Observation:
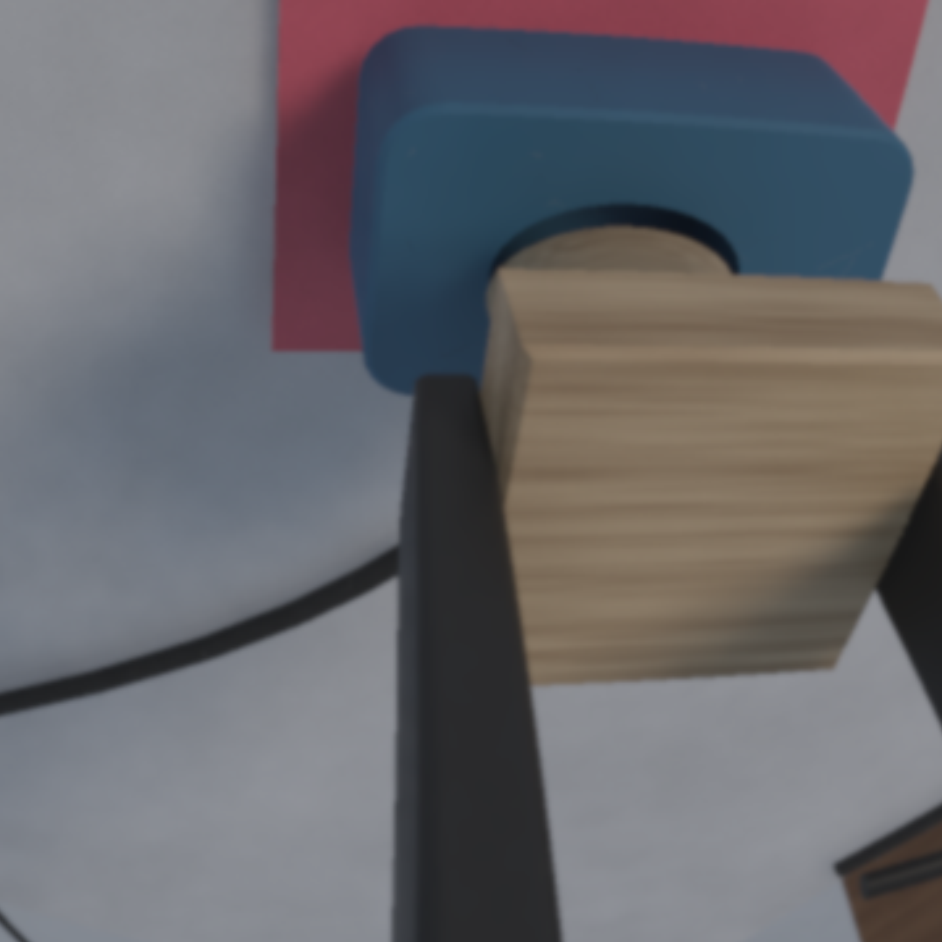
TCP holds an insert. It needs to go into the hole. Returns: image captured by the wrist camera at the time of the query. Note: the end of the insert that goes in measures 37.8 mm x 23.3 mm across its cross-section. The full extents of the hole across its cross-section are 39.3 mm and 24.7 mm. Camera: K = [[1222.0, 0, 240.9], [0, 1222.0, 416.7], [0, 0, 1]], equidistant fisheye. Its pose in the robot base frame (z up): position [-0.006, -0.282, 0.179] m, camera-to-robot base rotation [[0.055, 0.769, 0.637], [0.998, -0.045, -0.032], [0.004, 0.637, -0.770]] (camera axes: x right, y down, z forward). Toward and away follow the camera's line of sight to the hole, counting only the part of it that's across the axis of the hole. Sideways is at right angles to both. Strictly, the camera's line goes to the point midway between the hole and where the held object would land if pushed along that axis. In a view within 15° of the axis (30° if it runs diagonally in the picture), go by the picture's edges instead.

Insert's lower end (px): (613, 296)
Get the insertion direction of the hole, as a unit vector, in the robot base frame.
[0.00, 0.00, -1.00]
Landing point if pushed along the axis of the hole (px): (605, 278)
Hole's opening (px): (617, 276)
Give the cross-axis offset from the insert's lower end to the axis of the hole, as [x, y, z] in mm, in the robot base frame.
[-0.3, 1.8, 0.0]
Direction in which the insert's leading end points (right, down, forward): [0.00, -0.64, 0.77]
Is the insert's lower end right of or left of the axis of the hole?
Left
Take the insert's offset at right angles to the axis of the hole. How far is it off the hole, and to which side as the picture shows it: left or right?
1.8 mm to the left
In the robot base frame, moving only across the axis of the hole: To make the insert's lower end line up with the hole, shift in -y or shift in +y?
+y
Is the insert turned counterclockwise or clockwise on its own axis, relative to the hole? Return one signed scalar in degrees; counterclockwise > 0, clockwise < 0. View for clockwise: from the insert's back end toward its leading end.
0
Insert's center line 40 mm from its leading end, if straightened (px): (691, 485)
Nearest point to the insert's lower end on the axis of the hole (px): (626, 294)
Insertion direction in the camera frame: [0.00, -0.64, 0.77]
